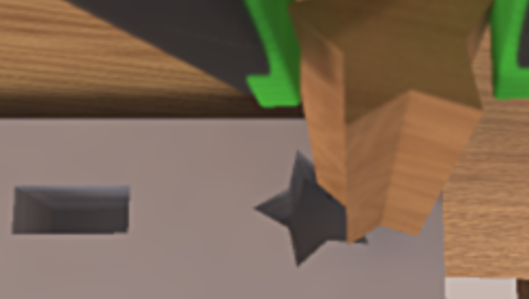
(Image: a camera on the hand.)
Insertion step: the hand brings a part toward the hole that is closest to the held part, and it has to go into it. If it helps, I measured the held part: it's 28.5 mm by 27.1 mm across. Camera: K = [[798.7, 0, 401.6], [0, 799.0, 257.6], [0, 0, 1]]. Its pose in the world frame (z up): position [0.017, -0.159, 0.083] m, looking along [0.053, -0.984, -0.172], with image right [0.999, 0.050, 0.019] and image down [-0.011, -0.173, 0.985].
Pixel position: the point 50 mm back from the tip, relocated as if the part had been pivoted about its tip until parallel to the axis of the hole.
(380, 127)

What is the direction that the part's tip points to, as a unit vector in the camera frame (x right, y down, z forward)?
[-0.06, 0.13, 0.99]

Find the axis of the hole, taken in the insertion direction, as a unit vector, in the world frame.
[0.00, -1.00, 0.00]

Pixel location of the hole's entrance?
(316, 207)

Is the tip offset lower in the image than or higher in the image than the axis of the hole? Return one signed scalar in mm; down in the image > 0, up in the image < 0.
-2.1

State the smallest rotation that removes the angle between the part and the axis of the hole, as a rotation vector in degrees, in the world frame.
[-3, 0, 1]

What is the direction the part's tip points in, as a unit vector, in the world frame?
[-0.01, -1.00, -0.04]

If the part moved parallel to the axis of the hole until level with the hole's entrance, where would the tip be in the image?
(375, 200)

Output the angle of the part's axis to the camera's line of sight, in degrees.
12 deg

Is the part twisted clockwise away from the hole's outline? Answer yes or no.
Yes

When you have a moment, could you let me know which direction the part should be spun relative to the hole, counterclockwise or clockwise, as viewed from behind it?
Counterclockwise

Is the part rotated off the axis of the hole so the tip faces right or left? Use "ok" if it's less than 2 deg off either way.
ok

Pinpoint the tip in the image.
(376, 193)

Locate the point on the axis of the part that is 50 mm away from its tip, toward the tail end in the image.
(384, 138)

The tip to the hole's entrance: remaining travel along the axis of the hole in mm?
Unclear from nearly end-on: about 1 to 23 mm. A look from the side would help.

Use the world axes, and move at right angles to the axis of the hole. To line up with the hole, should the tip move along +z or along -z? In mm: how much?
+z, 1.8 mm

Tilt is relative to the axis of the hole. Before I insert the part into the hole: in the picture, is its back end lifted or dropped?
Dropped

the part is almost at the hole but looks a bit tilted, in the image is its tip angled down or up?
its tip is angled up.

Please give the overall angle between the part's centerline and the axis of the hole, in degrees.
3 deg

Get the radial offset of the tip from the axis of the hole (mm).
15.4 mm
